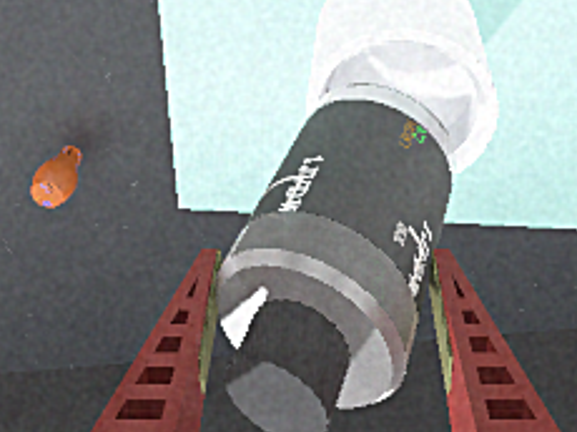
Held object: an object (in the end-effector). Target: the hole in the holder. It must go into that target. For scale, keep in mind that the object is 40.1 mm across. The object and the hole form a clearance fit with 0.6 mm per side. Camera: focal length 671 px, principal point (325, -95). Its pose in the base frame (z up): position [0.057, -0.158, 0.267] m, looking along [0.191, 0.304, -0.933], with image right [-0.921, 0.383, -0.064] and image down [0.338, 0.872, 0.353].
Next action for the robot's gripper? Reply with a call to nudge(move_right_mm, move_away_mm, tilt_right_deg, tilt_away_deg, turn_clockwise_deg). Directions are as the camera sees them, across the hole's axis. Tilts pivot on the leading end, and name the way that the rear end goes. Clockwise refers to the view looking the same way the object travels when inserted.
nudge(5.5, -4.4, 17, -1, 0)
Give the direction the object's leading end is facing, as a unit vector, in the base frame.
[-0.28, 0.08, -0.96]
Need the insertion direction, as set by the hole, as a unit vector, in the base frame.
[0.00, 0.00, -1.00]
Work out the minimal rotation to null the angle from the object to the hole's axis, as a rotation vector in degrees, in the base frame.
[-5, -16, 0]
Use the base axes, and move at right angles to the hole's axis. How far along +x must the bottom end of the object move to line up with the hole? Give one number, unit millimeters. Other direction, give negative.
-7
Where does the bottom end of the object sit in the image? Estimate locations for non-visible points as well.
(381, 143)
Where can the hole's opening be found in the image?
(401, 112)
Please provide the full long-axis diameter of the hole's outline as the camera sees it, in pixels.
154 px
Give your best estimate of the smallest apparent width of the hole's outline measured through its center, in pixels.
126 px
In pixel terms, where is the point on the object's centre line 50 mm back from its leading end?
(312, 312)
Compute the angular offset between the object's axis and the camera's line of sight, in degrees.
44°
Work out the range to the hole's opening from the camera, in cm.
19.0 cm
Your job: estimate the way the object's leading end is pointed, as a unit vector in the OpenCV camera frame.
[0.35, -0.36, 0.86]
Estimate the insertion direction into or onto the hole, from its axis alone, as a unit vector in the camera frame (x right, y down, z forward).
[0.06, -0.35, 0.93]
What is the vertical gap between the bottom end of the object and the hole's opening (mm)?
7 mm
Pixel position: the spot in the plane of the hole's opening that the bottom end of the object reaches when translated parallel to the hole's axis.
(381, 126)
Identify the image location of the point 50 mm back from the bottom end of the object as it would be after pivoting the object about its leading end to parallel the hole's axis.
(385, 320)
